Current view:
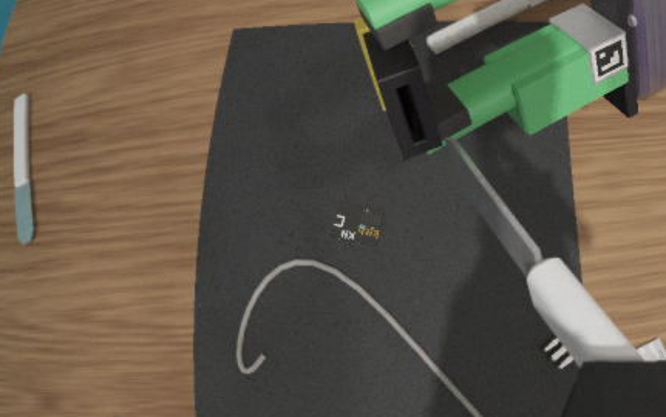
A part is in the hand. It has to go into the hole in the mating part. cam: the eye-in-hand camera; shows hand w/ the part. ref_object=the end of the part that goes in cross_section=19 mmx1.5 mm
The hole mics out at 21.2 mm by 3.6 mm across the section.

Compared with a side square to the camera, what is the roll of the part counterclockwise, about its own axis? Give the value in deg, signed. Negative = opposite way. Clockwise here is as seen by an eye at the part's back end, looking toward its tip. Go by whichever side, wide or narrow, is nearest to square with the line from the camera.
-14
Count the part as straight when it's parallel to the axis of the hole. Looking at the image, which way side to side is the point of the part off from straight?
Left
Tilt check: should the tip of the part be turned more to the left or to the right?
right
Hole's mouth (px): (411, 116)
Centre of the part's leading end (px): (449, 150)
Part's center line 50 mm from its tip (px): (542, 277)
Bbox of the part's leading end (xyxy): [444, 136, 454, 163]
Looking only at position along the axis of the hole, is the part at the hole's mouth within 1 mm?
No
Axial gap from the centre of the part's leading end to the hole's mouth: 21 mm
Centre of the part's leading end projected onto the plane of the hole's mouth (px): (430, 108)
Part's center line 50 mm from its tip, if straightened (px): (516, 290)
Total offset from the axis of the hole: 6 mm
